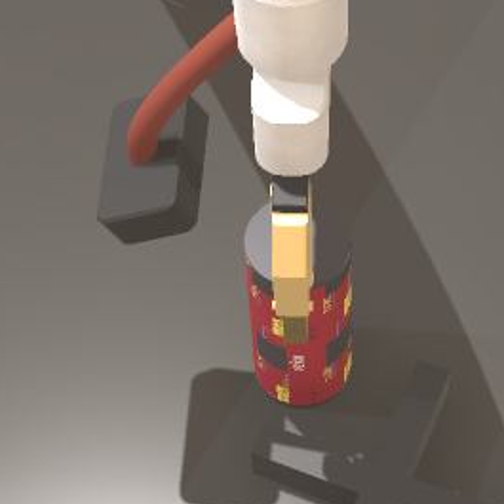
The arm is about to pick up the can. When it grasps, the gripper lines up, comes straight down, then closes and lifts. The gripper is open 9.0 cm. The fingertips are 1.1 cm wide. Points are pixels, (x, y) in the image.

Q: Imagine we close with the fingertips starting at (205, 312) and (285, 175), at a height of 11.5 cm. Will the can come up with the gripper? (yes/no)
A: no
